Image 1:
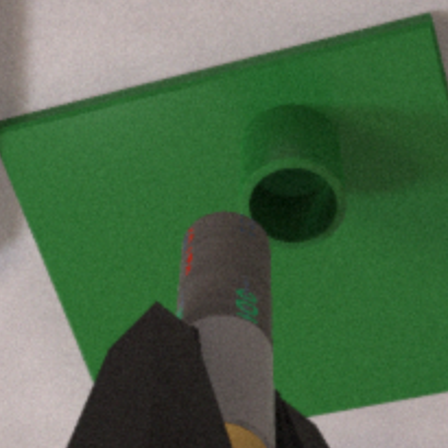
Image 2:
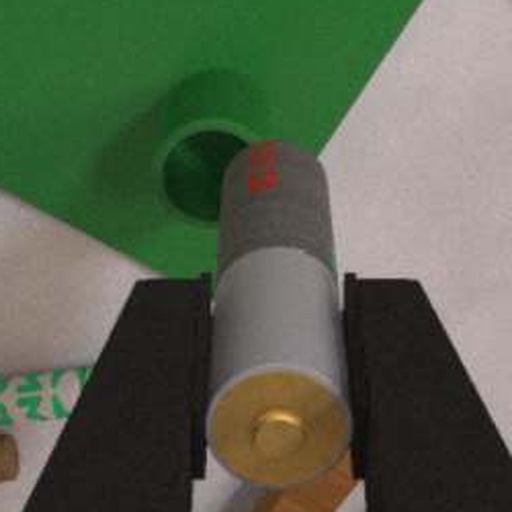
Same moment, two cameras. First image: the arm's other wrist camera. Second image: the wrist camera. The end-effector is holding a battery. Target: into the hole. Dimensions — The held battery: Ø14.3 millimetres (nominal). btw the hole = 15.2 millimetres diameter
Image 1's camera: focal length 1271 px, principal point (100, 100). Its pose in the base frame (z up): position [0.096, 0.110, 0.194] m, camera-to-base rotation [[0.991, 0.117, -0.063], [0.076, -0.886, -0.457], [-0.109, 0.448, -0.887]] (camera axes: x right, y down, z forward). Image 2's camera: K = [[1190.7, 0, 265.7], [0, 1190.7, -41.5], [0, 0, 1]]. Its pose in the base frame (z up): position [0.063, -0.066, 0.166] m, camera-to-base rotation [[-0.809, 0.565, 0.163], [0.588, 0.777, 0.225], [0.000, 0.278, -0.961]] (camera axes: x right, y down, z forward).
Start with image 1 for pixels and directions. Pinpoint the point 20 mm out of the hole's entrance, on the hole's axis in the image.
(296, 271)
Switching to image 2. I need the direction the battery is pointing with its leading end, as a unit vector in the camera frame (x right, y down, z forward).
[0.00, -0.28, 0.96]
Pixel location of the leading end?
(275, 186)
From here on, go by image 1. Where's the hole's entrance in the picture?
(292, 205)
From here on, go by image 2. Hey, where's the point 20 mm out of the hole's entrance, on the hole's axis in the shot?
(206, 244)
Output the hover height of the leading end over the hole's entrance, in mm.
16.0
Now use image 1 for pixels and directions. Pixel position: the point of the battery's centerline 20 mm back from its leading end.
(223, 321)
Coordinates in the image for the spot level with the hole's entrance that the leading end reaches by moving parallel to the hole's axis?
(228, 197)
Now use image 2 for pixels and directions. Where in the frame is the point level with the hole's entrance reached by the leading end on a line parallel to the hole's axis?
(274, 136)
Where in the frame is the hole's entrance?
(213, 176)
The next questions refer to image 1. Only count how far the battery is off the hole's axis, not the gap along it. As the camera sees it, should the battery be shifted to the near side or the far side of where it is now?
the far side
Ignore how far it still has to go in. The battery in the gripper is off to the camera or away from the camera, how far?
To the camera, 1.7 mm.
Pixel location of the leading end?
(226, 247)
